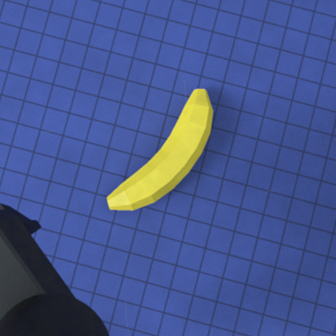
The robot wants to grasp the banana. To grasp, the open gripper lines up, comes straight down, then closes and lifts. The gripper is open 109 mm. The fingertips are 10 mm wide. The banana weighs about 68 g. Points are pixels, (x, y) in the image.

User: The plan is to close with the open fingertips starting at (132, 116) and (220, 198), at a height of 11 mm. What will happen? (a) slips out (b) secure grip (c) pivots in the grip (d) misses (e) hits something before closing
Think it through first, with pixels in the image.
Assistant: Way in: clear.
The fingers overlap it by 17 mm from their tips.
Width at the pads: 33 mm
Once gripped, the pads press on it about 5° from head-on.
Weight: about 68 g
Center of mass: (170, 157), 6 mm horizontally from the middle of where it's gripped
The pads can hold that.
Answer: b
